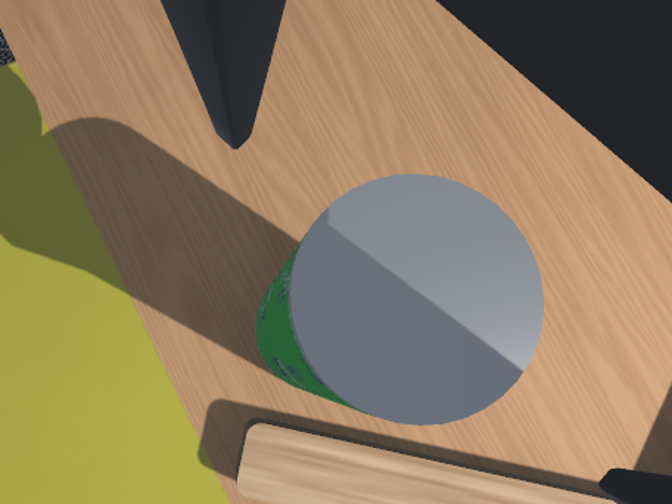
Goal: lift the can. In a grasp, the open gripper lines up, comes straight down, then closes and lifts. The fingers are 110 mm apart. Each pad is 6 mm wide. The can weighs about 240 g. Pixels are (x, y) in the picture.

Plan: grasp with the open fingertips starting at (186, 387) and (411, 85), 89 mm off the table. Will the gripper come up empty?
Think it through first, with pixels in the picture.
Way in: clear.
The fingers overlap it by 45 mm from their tips.
They only catch its edge, so the first finger pushes it aside.
Answer: Yes.
